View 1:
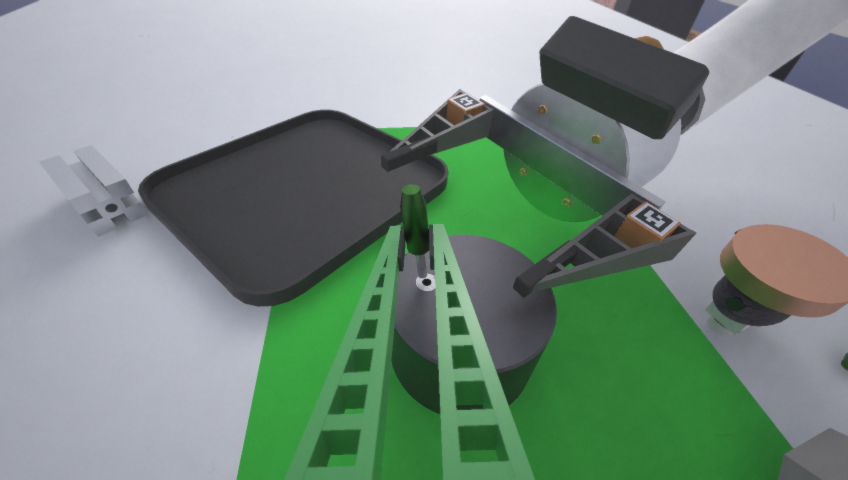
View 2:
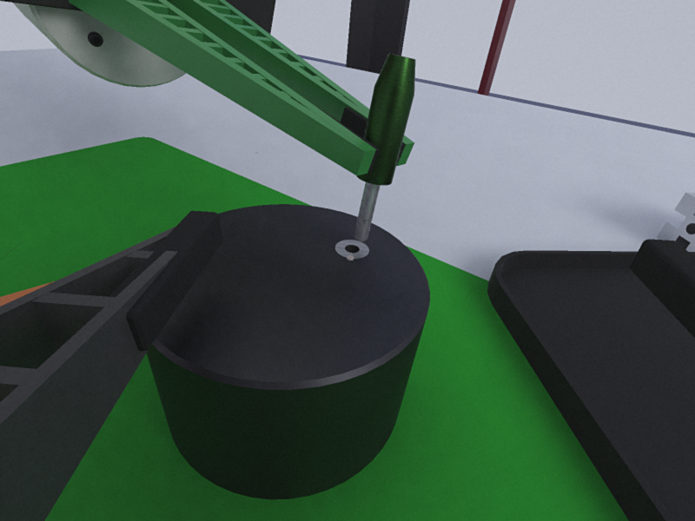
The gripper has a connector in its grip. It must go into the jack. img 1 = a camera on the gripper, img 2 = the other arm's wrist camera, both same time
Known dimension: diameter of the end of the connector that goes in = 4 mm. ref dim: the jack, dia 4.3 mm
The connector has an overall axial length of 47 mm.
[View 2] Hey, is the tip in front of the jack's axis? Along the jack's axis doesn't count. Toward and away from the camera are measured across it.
no
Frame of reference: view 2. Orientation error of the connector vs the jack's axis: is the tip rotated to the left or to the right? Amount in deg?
left, 5°
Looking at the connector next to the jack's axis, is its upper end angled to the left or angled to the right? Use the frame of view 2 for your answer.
right
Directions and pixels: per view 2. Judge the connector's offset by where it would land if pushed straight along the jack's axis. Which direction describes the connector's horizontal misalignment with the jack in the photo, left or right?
Right
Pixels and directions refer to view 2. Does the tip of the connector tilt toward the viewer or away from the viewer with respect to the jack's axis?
toward
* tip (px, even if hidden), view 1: [422, 275]
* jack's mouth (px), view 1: [426, 282]
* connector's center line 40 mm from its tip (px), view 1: [412, 204]
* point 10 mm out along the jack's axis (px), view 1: [427, 267]
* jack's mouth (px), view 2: [352, 248]
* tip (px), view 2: [360, 239]
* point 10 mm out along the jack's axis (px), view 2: [355, 218]
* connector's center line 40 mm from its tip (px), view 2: [394, 88]
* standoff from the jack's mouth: 3.1 mm
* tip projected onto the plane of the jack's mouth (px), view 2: [358, 248]
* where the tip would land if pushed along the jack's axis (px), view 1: [422, 280]
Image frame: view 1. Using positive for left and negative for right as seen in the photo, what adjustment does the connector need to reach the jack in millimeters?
-1.9 mm
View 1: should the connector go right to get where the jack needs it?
yes
